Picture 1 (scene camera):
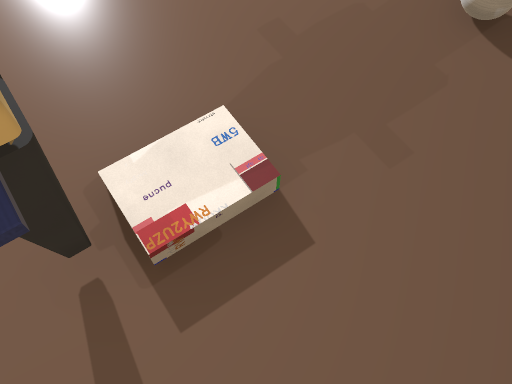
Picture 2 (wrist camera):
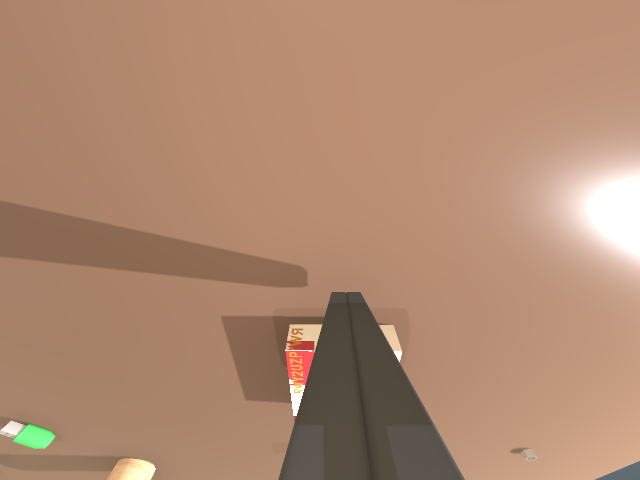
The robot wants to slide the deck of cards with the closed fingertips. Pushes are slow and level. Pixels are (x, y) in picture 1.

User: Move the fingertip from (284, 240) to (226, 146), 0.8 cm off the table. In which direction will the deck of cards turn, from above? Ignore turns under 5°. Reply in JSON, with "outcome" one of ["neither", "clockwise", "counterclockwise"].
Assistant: {"outcome": "counterclockwise"}
